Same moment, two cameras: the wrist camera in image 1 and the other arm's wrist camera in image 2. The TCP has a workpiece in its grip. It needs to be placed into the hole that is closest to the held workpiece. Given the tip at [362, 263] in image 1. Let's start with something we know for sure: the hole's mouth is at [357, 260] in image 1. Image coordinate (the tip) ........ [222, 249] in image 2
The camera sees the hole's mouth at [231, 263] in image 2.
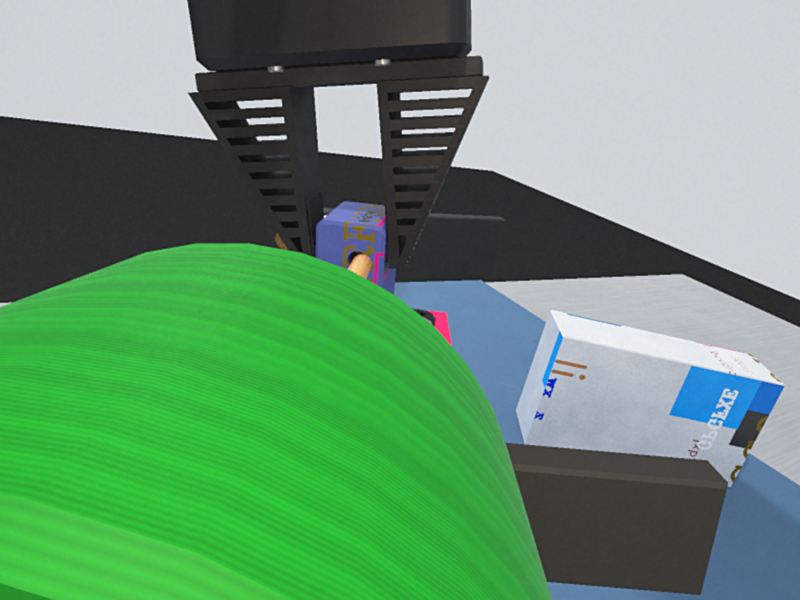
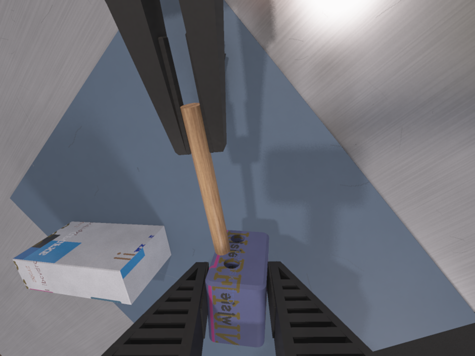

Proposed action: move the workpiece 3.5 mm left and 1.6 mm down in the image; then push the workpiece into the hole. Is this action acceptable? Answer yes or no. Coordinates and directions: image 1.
No. Swing the workpiece's back end 7° left and 7° down in the image, pivoting on its tip. Then make that move, and slide it straight in.

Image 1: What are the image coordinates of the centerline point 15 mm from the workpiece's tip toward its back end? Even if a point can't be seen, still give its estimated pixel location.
[357, 272]

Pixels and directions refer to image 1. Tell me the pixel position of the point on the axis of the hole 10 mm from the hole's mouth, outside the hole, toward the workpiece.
[350, 269]

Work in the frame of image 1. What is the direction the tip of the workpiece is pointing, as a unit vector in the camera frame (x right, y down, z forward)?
[0.02, -0.25, 0.97]

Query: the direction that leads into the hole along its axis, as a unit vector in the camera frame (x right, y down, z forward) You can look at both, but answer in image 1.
[0.14, -0.36, 0.92]

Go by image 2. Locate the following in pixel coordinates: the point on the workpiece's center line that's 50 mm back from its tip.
[197, 138]

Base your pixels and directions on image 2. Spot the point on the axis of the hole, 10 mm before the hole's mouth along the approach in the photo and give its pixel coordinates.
[231, 244]

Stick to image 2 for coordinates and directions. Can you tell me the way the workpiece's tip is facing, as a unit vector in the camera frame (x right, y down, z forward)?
[0.14, 0.87, 0.47]

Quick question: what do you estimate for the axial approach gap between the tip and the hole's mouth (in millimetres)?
8.1 mm

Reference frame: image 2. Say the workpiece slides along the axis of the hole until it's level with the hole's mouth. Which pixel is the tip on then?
[223, 265]

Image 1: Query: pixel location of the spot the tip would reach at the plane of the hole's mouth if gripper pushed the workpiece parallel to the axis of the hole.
[366, 257]
